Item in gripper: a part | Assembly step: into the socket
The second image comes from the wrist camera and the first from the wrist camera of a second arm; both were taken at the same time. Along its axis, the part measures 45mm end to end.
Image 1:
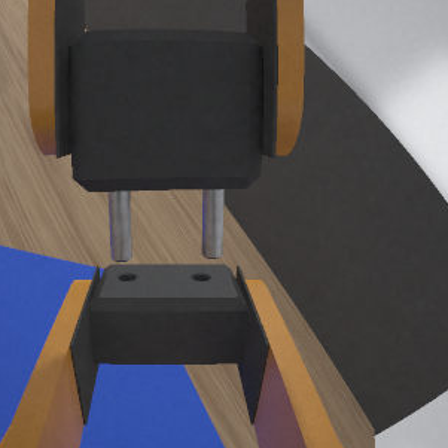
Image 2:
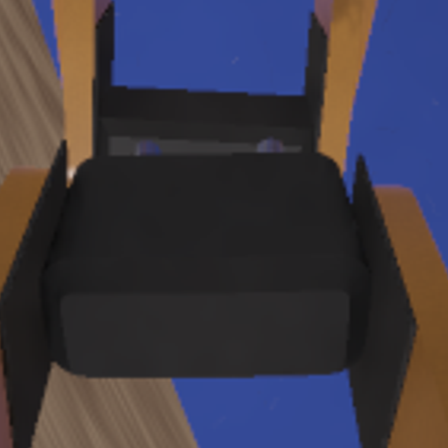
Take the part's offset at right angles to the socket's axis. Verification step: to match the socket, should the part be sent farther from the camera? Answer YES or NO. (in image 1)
YES
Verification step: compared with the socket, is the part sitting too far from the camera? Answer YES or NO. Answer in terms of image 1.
NO
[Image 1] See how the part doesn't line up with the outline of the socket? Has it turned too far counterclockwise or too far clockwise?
counterclockwise
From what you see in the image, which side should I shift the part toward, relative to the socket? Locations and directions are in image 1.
The left
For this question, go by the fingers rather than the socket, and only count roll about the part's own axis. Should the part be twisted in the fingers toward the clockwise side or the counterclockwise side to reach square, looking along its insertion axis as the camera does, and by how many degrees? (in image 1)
the clockwise side, 4 degrees
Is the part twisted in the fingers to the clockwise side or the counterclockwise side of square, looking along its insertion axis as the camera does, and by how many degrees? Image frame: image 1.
the counterclockwise side, 4 degrees
